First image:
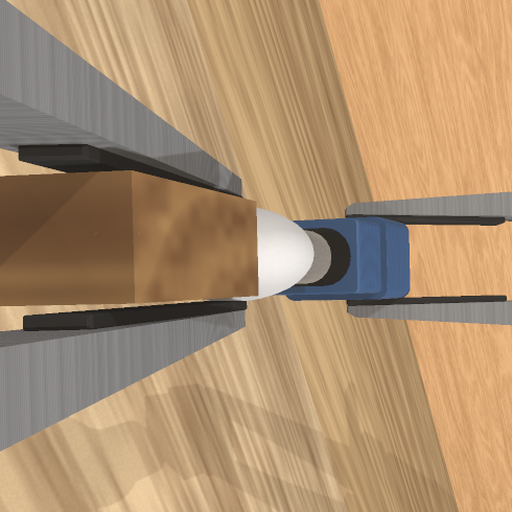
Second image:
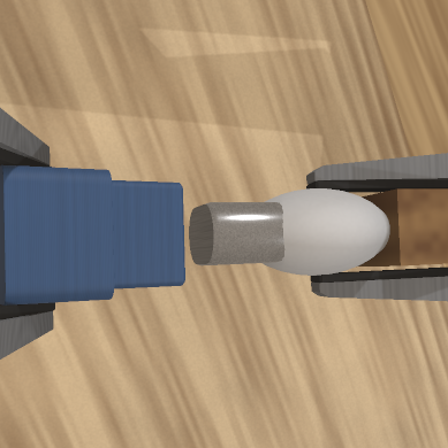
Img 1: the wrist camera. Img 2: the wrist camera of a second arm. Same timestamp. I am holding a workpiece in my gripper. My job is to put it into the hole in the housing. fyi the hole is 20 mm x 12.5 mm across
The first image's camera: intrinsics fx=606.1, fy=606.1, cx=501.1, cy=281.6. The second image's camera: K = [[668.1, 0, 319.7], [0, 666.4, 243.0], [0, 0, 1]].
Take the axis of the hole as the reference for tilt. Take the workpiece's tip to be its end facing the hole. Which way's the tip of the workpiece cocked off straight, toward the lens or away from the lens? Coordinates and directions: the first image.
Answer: Away
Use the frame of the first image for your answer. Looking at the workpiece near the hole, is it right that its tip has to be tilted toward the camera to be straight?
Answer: Yes
